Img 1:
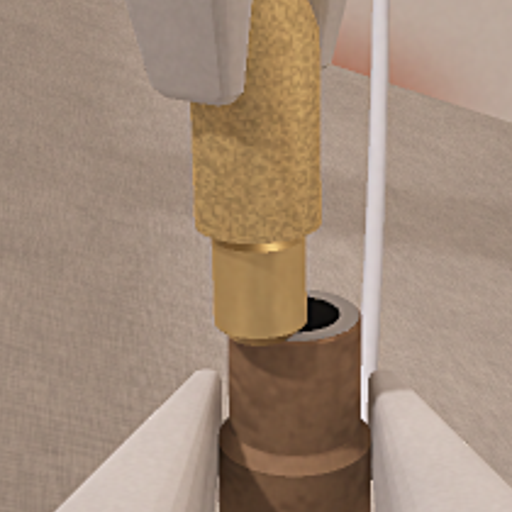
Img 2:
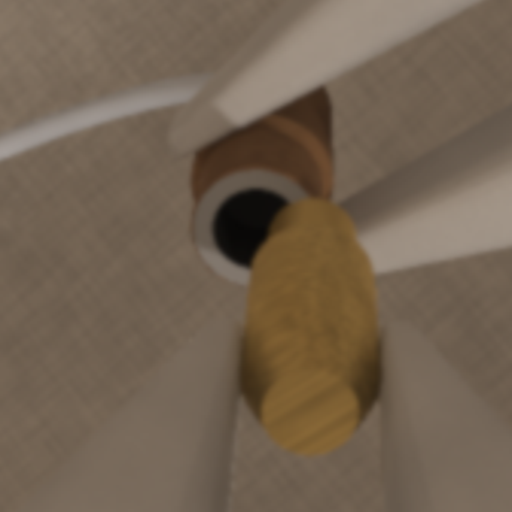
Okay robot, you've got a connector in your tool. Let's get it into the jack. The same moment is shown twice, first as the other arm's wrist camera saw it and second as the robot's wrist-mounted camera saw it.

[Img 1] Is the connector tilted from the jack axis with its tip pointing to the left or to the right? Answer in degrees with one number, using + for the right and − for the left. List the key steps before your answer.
Tip at (260, 332)
30 mm back along its center line: (255, 89)
If it were straight, that would be at (258, 90)
The difference has a component of 3.7 px to the left
At about 8.73 px/mm, that's 3.7 / 8.73 = 0.4 mm
Its rear end leans asin(0.4 / 30) = 1° that way, so its tip points to the right
=> +1

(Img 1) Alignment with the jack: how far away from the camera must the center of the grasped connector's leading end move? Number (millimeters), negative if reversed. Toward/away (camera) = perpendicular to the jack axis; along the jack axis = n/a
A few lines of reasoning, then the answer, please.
Img 1: tip at (260, 332), jack at (294, 313)
Img 2: tip at (312, 233), jack at (256, 229)
Let g be the gap along the axis, d the offset away from img 1's camera, and s the offset to the right in img 1
s ≈ -4.2 mm
In img 1 it looks -2.2 mm out along the axis: 0.92 g + 0.4 d + 0.01 s = -2.2
In img 2 it looks 7.3 mm across the axis (right is positive): -0.79 d - 0.62 s = 7.3
Solving: g = 0.2 mm, d = -5.9 mm
=> +5.9
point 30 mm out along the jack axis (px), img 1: (294, 81)
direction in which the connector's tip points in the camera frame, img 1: [0.01, 0.97, 0.25]
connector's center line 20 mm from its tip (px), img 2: (311, 304)
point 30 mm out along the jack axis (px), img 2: (243, 337)
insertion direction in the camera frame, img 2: [-0.01, -0.27, 0.96]
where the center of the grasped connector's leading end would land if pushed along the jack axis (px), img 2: (312, 232)
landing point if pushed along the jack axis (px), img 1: (260, 333)
